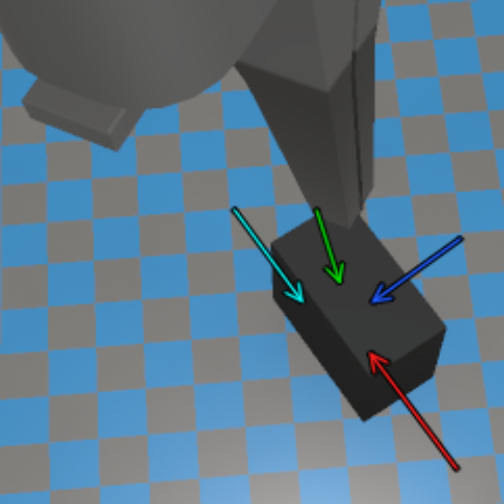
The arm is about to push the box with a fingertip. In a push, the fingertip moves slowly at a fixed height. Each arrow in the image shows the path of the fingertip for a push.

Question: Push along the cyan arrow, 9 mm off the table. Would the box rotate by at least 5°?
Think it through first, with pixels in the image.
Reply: The push goes from (234, 209) to (301, 301).
In the image, it goes mostly down.
The center of mass is at (354, 312). Projected to the push's height, it's at (352, 329).
The push's line passes left of the center of mass.
Pushing down, left of the center of mass, turns it counterclockwise.
Answer: Yes
